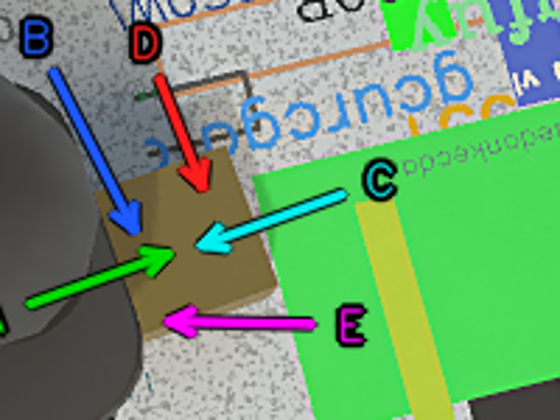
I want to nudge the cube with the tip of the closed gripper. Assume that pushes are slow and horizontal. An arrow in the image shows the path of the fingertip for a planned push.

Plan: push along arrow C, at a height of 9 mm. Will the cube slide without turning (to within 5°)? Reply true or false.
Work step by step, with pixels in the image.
The push goes from [342, 194] to [201, 245].
In the image, it goes mostly left.
The center of mass is at [181, 248]. Projected to the push's height, it's at [180, 253].
The push's line passes through the center of mass.
Pushing left, through the center of mass, slides it with almost no turn.
Answer: true
